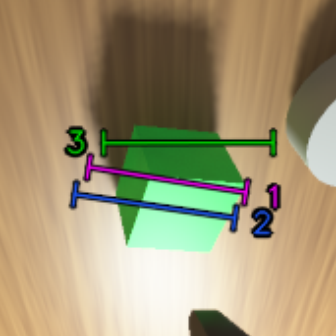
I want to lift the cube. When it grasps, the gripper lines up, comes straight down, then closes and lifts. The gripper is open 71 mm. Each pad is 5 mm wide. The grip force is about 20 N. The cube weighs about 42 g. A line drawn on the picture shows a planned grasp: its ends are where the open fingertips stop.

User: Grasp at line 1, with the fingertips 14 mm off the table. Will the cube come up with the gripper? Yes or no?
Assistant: Yes
